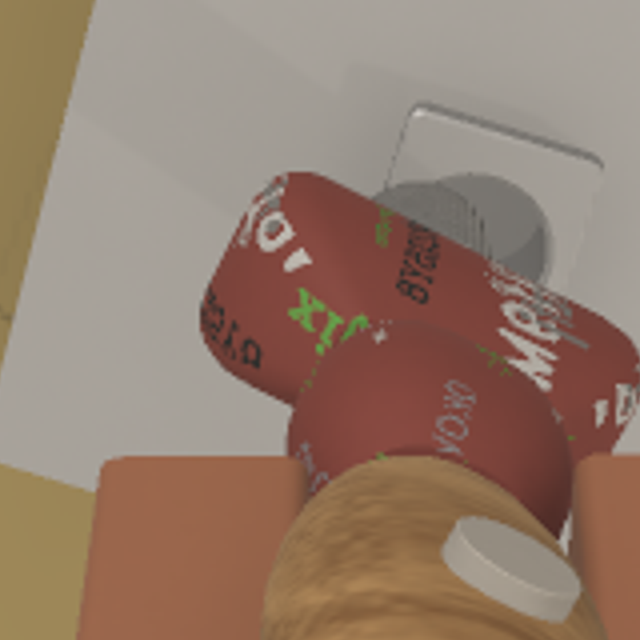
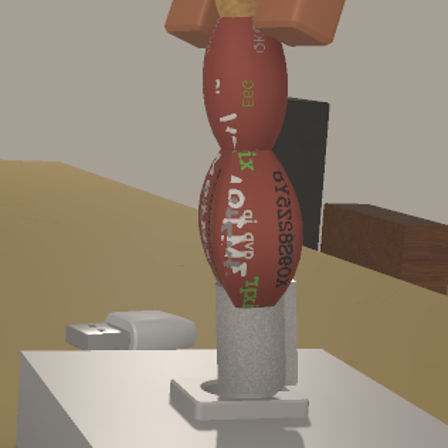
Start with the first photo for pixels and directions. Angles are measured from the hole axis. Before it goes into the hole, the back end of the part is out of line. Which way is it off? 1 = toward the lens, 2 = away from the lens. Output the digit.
1
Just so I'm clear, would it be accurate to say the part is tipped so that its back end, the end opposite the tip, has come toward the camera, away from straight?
Yes
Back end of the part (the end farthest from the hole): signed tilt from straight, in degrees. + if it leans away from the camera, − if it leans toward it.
-5°
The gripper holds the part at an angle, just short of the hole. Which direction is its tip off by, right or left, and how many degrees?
Left, 3 degrees
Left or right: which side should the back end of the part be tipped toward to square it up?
Left
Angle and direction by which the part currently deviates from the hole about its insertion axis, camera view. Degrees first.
10° clockwise
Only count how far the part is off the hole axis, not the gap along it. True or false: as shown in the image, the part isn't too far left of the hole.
False
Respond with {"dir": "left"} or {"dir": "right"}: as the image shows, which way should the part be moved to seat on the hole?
{"dir": "right"}
